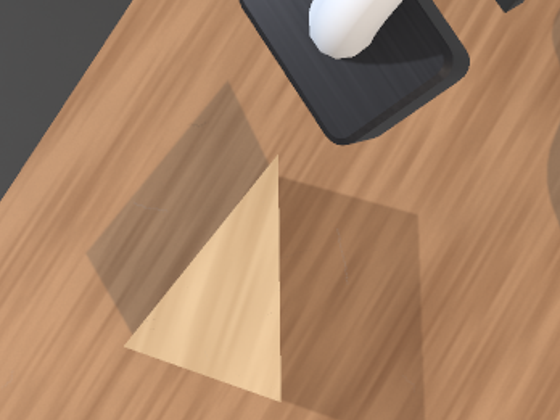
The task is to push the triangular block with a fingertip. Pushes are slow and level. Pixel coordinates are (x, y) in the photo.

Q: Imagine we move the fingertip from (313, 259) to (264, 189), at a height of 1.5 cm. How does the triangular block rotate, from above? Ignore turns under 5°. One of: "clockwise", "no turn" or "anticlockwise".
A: anticlockwise
